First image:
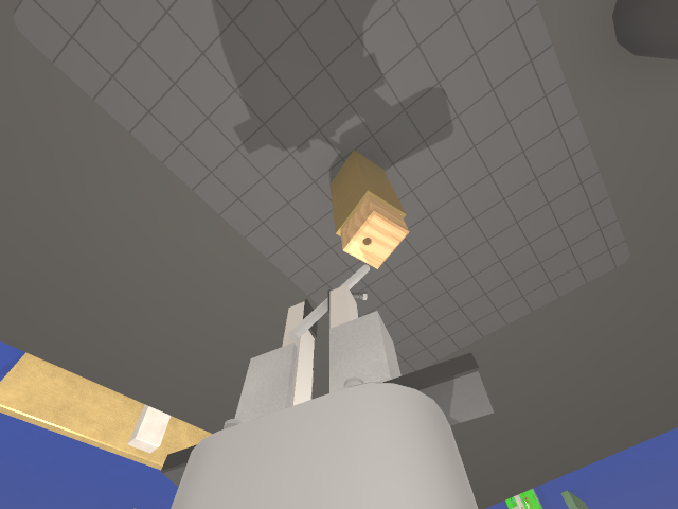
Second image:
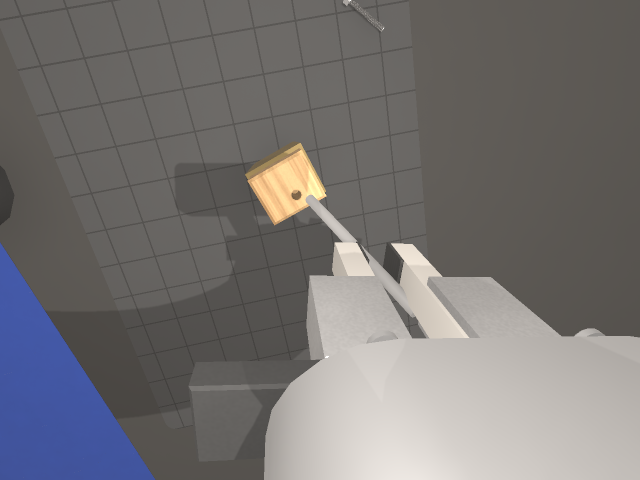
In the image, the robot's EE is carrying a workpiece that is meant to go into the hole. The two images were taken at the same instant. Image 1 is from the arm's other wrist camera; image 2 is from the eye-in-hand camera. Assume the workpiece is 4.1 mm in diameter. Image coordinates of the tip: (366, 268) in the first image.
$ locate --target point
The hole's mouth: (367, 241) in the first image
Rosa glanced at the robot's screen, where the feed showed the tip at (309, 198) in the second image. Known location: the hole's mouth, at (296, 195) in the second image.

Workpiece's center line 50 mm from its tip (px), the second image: (382, 276)
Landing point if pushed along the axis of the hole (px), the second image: (305, 191)
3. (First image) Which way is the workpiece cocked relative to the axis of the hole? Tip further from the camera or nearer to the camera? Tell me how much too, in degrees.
Further, 17°
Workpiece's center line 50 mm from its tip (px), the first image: (315, 315)
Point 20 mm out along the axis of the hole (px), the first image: (372, 261)
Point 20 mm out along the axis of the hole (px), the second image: (299, 202)
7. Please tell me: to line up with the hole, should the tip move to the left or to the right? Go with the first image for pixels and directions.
Right
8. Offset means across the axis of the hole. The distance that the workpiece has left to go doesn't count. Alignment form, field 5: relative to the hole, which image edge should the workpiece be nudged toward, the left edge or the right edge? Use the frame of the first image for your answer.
Right edge
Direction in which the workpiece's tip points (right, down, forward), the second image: [-0.48, -0.60, 0.64]
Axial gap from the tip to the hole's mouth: 21 mm
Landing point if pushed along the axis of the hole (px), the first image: (361, 247)
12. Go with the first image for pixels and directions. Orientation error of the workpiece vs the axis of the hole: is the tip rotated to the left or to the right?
Right
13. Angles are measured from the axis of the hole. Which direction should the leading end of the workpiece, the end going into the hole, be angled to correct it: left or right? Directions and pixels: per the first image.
left
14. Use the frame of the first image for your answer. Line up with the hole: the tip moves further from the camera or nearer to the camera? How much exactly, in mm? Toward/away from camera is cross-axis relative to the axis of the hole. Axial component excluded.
Nearer, 3 mm
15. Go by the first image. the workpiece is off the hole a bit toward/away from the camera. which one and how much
away, 3 mm
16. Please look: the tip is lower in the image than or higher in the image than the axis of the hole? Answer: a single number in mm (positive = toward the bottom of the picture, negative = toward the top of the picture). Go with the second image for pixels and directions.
-2
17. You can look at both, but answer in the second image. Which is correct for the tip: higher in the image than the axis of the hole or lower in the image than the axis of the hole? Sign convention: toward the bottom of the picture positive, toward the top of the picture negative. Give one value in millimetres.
-2
